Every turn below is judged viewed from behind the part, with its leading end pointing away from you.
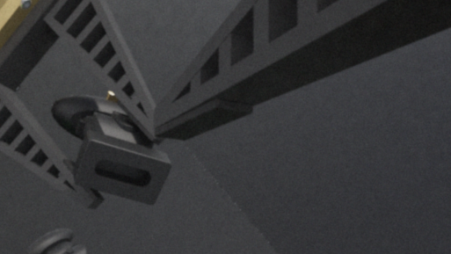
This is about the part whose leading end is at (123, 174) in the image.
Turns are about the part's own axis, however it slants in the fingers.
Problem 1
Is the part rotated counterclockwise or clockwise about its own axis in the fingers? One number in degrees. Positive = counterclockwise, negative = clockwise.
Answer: -24
